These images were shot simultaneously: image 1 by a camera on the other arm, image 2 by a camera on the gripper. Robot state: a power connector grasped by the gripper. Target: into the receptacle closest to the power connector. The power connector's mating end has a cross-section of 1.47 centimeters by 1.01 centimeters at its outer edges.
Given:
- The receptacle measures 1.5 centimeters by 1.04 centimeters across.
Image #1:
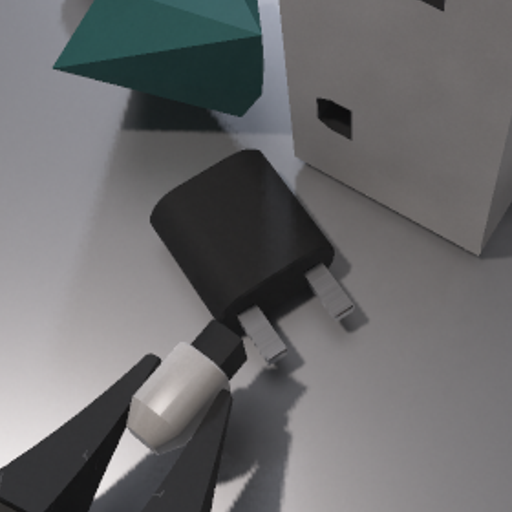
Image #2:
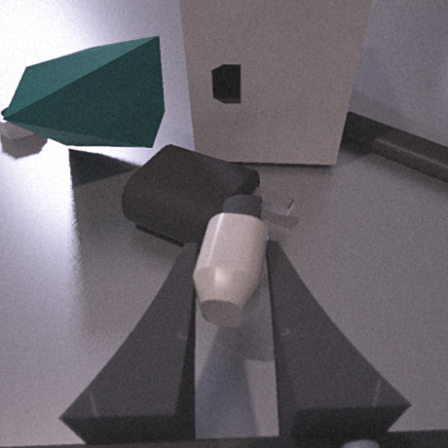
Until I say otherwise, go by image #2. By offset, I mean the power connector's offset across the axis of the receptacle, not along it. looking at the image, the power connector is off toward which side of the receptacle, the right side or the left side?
the right side

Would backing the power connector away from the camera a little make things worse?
Yes

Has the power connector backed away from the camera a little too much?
Yes

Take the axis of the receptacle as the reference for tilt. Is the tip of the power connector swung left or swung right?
It's swung right.

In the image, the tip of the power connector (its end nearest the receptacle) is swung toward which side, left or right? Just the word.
right
